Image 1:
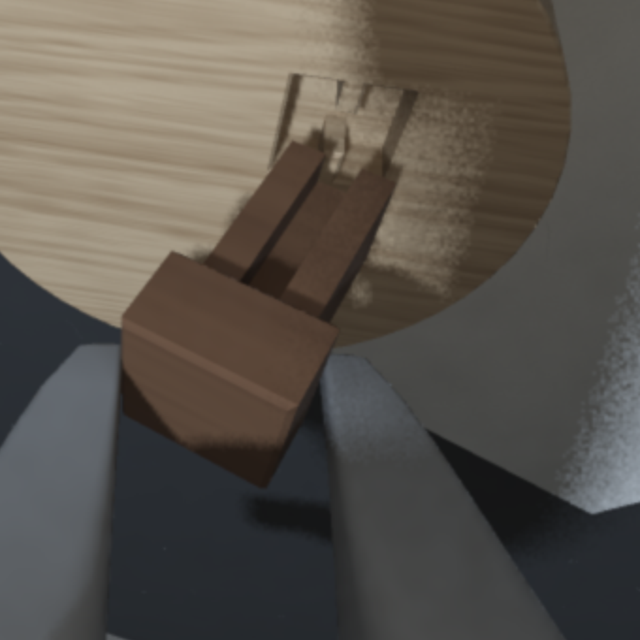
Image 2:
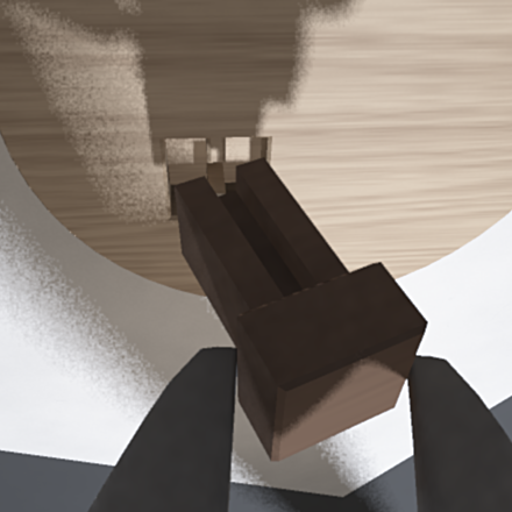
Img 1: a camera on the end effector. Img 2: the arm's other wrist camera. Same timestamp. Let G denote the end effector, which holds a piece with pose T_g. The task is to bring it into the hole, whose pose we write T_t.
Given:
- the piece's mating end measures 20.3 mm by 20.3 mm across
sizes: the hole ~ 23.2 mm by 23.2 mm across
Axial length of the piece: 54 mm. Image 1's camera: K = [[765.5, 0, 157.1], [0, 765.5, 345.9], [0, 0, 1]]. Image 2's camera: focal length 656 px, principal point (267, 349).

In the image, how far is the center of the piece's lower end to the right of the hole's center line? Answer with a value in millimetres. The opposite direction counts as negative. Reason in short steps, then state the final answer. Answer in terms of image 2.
Tip at (221, 207), hole at (217, 180)
Gap along the axis ≈ 13.5 mm
Pushed straight in, it lands at (217, 165)
Its miss has a component of 1.8 px to the right
Scale that way ≈ 4.31 px/mm
Offset = 1.8 / 4.31 = 0.4 mm
=> 0.4
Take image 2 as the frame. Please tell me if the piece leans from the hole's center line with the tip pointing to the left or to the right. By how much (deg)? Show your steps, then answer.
Tip at (221, 207)
50 mm back along its center line: (336, 384)
If it were straight, that would be at (239, 408)
The difference has a component of 100.5 px to the right
At about 5.57 px/mm, that's 100.5 / 5.57 = 18.0 mm
Its tail end leans asin(18.0 / 50) = 21° that way, so its tip points to the left
=> Left, 21°
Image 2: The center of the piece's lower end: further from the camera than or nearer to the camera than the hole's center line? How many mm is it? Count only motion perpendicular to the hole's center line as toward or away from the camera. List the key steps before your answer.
Image 2: tip at (221, 207), hole at (217, 180)
Image 1: tip at (331, 201), hole at (340, 135)
Let g be the gap along the axis, d the offset away from image 2's camera, and s the offset to the right in image 2
s ≈ 0.4 mm
In image 2 it looks 5.6 mm out along the axis: 0.67 g + 0.74 d = 5.6
In image 1 it looks 12.1 mm out along the axis: 0.64 g - 0.76 d - 0.12 s = 12.1
Solving: g = 13.5 mm, d = -4.6 mm
=> Nearer, 4.6 mm
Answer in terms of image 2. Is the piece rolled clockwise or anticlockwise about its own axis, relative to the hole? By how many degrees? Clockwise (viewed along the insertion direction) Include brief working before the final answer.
Across its tip, its midline runs from (178, 221) to (262, 193)
Matched to the hole, that would run from (178, 220) to (262, 193)
So it's rolled about 1° anticlockwise
=> Anticlockwise, 1°
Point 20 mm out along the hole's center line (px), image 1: (336, 209)
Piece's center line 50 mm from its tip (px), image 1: (207, 395)
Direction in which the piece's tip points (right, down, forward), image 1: [0.51, -0.71, 0.49]
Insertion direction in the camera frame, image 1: [0.16, -0.82, 0.55]
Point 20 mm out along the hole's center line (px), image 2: (222, 243)
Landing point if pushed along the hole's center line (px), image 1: (333, 153)
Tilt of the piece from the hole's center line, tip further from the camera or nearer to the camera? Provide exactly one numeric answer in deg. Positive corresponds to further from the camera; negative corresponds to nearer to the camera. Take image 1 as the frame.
4
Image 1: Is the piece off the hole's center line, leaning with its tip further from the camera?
Yes
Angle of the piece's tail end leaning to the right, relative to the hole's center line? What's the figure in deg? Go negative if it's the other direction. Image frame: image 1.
-21
